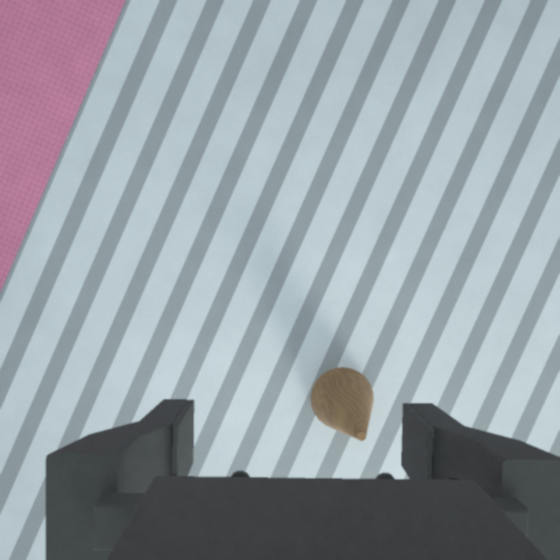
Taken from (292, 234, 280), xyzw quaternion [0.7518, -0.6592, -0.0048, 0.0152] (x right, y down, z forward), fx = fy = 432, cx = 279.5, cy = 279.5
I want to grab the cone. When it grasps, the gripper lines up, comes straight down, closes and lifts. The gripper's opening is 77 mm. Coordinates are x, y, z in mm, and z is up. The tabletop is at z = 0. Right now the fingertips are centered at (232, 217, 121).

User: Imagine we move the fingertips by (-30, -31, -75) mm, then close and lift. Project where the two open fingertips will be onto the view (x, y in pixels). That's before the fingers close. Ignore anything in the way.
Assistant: (270, 439) and (410, 441)

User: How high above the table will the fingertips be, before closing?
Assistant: 46 mm

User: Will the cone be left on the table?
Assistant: No.
